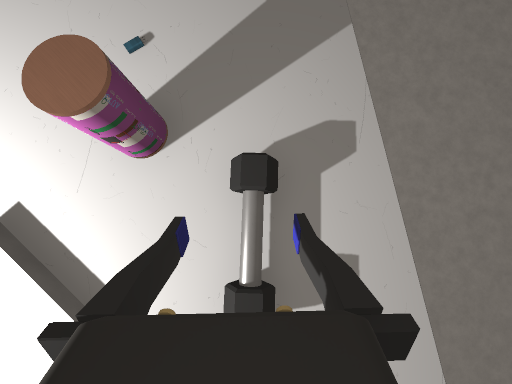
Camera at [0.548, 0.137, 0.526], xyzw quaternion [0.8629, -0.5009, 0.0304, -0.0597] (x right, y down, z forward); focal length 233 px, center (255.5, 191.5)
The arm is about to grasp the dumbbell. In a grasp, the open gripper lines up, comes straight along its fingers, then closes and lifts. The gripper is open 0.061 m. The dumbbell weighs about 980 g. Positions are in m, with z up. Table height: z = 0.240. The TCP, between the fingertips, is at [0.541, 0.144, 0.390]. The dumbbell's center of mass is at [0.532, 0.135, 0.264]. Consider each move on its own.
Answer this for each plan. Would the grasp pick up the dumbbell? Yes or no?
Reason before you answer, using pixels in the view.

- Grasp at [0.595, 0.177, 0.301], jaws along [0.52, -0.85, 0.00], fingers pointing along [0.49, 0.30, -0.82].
Open fingertips: [215, 162] and [276, 160]
Their height above the table: 0.061 m
Way in: clear.
Between the pads: nothing. They close 0.011 m short of it.
Answer: No

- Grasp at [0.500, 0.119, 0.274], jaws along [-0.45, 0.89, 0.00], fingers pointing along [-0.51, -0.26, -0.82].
Open fingertips: [220, 270] and [278, 273]
Their height above the table: 0.034 m
Way in: clear.
The fingers overlap it by 0.006 m from their tips.
They meet a corner or a slope.
That's too steep for friction to hold.
Answer: No

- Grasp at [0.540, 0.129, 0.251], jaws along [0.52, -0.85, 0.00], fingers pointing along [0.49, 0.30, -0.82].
Open fingertips: [233, 232] and [286, 231]
Their height above the table: 0.011 m
Way in: clear.
The fingers overlap it by 0.036 m from their tips.
Width at the pads: 0.023 m
Once gripped, the pads press on it head-on.
Weight: about 980 g
Center of mass: [251, 236]
The pads can hold that.
Answer: Yes
